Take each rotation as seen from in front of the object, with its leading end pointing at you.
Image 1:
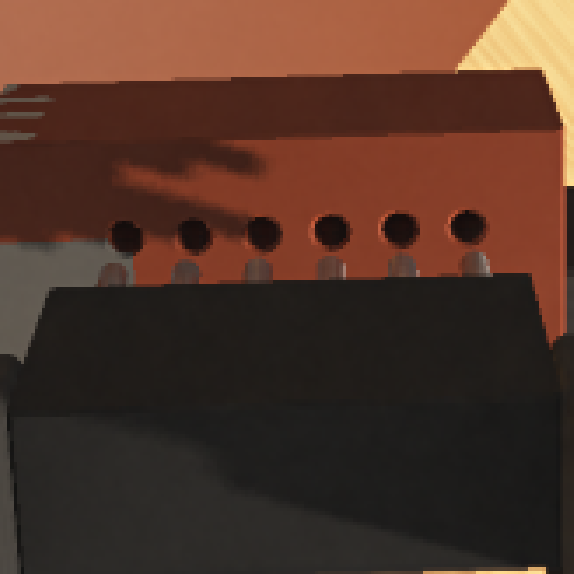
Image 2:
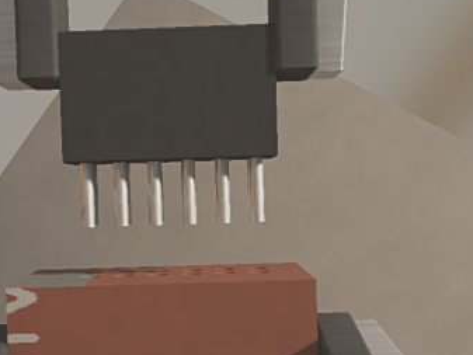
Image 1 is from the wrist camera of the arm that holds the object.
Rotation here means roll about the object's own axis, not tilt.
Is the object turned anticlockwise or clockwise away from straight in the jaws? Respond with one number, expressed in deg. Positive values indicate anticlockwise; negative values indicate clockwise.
0
